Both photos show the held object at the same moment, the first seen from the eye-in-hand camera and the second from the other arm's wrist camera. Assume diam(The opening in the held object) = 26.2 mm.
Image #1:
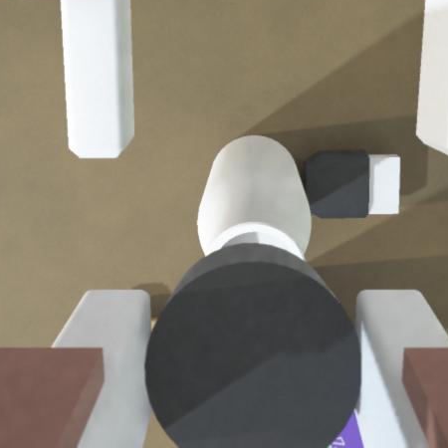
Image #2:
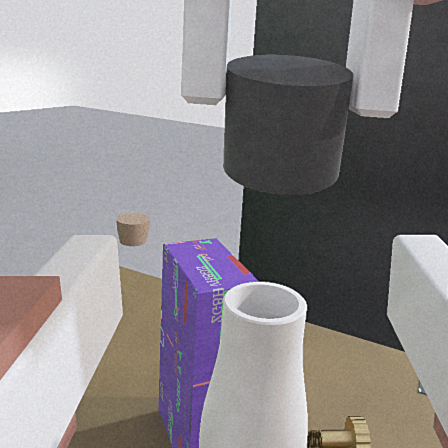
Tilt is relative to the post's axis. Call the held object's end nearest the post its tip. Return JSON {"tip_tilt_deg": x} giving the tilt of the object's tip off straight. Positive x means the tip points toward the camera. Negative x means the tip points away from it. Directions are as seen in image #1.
{"tip_tilt_deg": -11.2}

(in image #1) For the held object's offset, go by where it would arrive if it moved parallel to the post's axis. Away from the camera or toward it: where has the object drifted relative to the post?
Toward it

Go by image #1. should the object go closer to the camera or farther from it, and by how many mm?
farther from the camera, 4.1 mm

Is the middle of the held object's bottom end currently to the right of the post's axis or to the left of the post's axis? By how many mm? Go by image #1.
0.7 mm left
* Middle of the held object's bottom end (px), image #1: (251, 327)
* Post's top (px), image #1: (254, 272)
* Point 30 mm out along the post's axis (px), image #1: (255, 322)
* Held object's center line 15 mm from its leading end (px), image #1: (252, 348)
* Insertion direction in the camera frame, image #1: [0.00, -0.25, 0.97]
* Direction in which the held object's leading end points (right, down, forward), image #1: [-0.02, -0.06, 1.00]
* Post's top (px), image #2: (265, 300)
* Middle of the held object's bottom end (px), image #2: (280, 168)
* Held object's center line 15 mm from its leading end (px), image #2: (285, 115)
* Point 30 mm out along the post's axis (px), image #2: (273, 204)
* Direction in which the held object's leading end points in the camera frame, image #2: [-0.06, 0.89, 0.44]
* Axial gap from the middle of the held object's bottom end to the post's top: 41.5 mm
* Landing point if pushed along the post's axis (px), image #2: (268, 307)
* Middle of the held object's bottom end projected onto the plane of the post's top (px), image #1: (251, 256)
